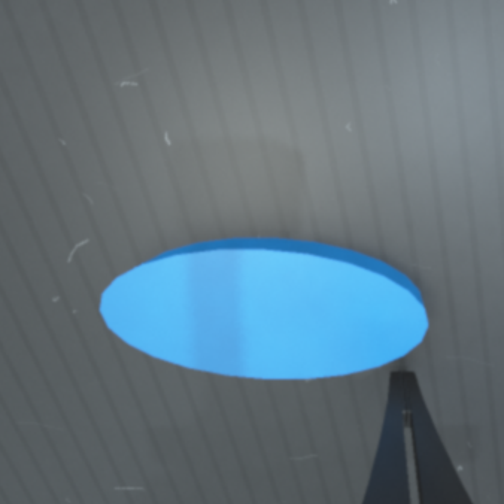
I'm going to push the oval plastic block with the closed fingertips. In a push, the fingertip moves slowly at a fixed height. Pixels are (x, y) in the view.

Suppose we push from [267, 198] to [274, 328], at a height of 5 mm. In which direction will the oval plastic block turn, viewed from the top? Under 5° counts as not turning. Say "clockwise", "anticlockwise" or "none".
none

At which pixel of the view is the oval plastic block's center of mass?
[270, 308]

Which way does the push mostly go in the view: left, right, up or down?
down
